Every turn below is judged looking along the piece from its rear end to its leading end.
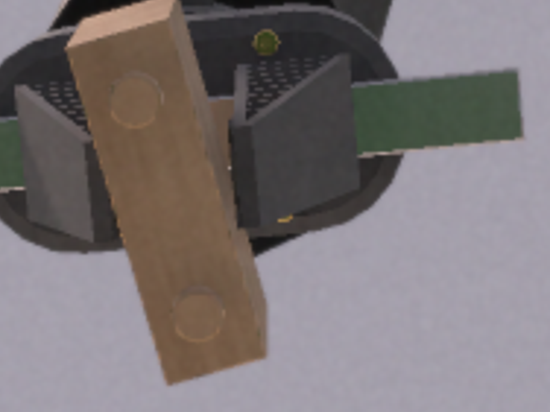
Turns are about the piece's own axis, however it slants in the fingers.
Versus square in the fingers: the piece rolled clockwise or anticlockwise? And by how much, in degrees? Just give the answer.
clockwise, 10.6 degrees
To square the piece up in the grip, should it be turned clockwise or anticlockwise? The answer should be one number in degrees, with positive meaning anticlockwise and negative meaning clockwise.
10.6
